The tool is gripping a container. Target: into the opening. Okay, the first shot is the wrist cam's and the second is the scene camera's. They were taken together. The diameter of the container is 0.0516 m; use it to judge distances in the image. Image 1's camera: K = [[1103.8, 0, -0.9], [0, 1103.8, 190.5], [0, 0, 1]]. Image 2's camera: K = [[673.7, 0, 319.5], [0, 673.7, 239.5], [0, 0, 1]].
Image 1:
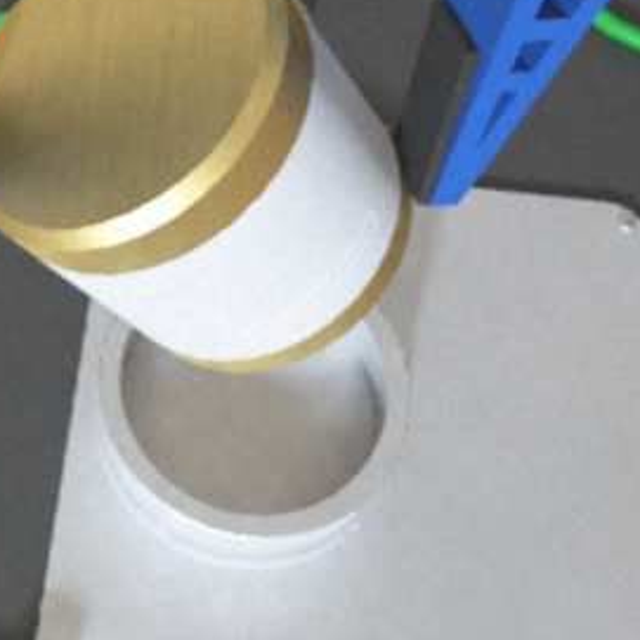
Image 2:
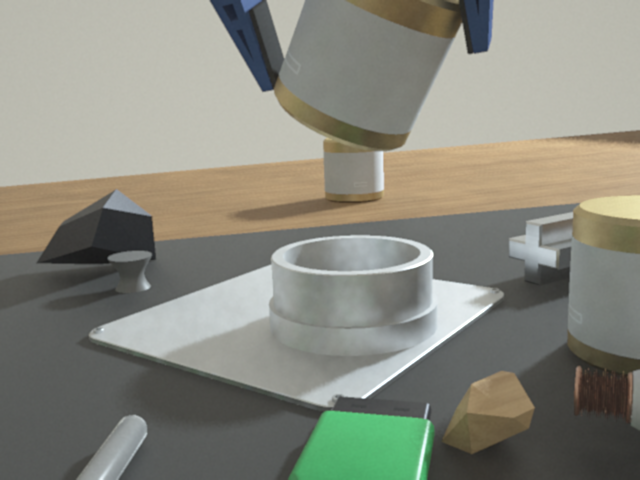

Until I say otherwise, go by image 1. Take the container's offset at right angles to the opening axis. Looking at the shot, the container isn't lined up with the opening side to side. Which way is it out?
Left
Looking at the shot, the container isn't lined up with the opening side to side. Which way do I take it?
Right
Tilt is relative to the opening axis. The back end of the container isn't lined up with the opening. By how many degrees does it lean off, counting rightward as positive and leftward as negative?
-28°
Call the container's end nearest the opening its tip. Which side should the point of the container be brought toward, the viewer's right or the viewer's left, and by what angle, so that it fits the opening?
The viewer's left, 28°
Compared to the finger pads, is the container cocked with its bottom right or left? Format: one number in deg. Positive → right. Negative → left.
35
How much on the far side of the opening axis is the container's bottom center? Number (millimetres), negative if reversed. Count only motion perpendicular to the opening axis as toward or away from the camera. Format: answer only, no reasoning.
10.3
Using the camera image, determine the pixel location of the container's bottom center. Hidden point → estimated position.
(261, 229)
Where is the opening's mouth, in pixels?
(251, 381)
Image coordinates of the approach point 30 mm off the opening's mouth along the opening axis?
(264, 336)
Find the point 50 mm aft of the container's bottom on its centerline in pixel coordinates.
(113, 82)
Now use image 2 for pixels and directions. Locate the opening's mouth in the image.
(351, 252)
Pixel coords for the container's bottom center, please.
(338, 118)
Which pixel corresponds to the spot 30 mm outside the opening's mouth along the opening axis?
(349, 177)
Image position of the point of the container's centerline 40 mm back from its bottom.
(382, 12)
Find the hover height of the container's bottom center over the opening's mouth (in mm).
53.4 mm
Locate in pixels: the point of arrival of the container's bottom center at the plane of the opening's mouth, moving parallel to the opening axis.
(343, 260)
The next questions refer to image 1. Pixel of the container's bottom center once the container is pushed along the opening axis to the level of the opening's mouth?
(239, 329)
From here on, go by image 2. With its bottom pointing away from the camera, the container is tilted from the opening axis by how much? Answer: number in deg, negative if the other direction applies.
17
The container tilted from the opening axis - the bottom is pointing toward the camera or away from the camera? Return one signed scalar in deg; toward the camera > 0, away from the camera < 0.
-17
